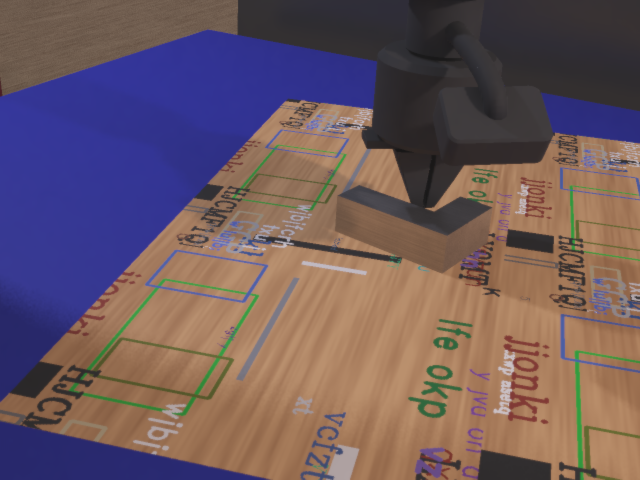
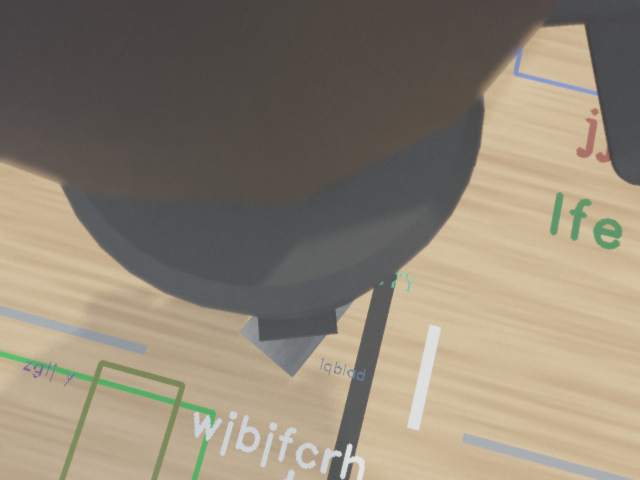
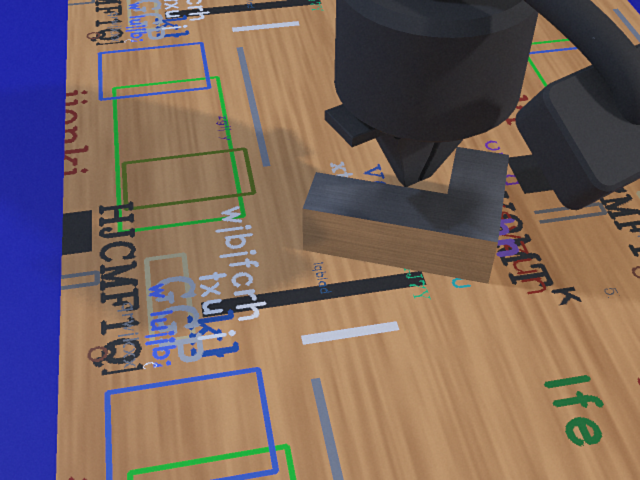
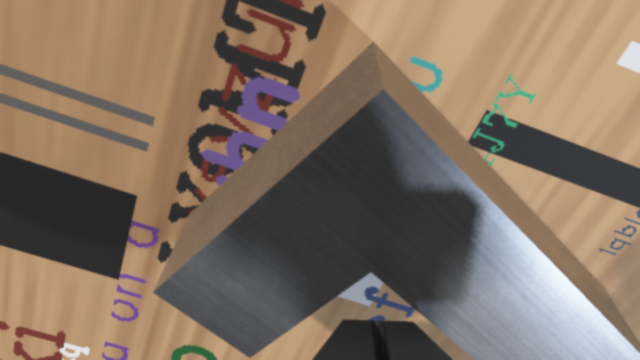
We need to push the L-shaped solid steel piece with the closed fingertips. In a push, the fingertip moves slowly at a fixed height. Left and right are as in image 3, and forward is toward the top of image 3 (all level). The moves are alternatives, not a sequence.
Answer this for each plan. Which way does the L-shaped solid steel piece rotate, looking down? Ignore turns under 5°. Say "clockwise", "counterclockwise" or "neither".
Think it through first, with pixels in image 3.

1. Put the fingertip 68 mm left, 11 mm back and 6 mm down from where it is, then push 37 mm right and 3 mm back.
Center of mass: [422, 217]
Path: [277, 204] to [353, 209]
Looking along the push, its line passes 1 mm left of the center of mass.
That leaves almost no lever to turn it.
Answer: neither

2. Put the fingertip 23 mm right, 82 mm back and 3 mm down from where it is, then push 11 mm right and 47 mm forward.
Center of mass: [422, 217]
Path: [482, 313] to [493, 235]
Looking along the push, its line passes 34 mm right of the center of mass.
Pushing on the right turns it counterclockwise.
Answer: counterclockwise
